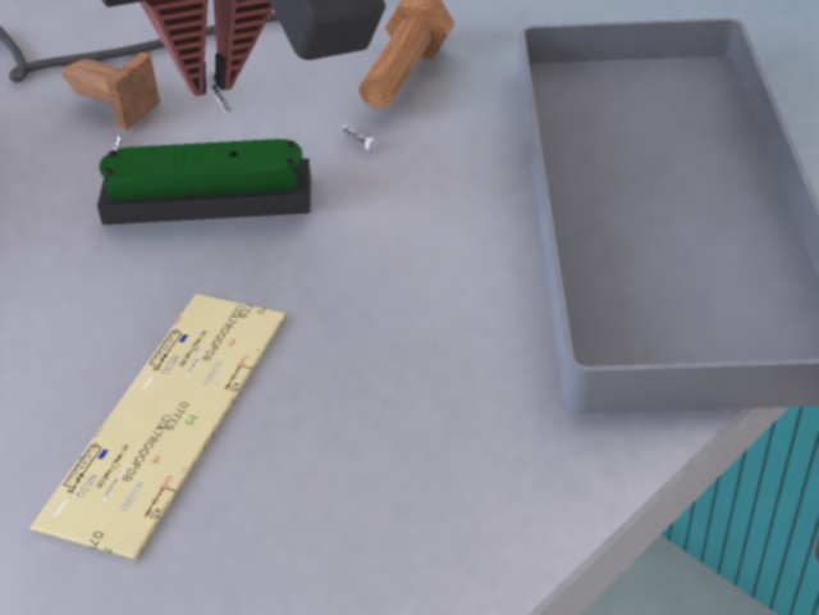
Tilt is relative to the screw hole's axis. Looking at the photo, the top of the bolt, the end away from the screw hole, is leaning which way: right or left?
left

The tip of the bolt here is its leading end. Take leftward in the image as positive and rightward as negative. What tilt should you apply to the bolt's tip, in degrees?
19°

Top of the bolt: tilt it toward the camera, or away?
Away

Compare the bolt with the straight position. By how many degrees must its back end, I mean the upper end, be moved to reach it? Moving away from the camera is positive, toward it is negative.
+7°
